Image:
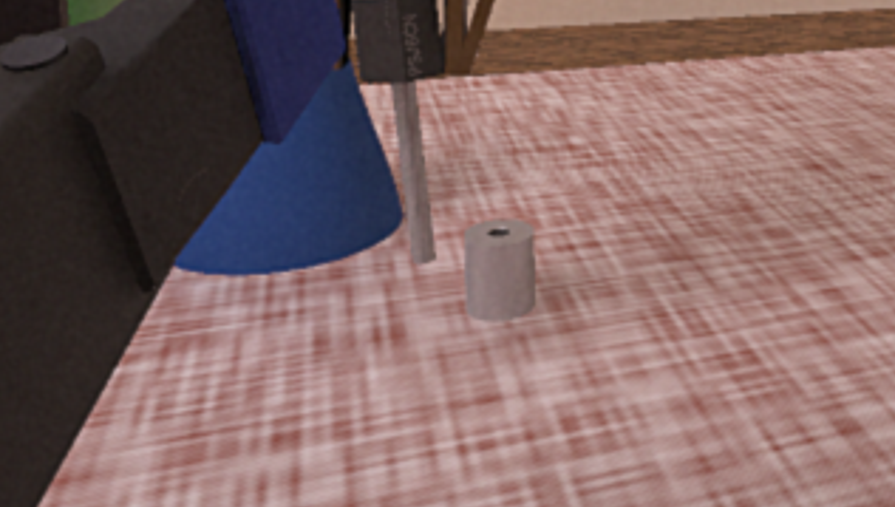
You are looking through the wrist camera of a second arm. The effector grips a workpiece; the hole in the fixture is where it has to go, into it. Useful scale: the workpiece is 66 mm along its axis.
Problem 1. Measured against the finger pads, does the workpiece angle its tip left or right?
right
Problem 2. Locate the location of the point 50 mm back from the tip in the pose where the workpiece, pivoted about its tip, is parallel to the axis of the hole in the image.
(416, 41)
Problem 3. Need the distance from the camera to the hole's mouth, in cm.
28.8 cm
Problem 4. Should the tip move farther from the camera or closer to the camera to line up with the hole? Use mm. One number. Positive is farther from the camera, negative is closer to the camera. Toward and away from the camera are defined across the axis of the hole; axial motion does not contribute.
33.2
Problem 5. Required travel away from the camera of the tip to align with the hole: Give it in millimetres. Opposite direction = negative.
33.2
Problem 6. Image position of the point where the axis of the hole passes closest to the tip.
(498, 200)
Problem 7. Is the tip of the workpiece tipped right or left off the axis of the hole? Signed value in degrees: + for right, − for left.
4
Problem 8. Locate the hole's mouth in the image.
(499, 232)
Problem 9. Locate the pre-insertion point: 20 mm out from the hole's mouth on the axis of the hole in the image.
(497, 158)
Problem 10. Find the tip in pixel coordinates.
(424, 259)
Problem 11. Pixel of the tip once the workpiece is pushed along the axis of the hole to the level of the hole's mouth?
(425, 295)
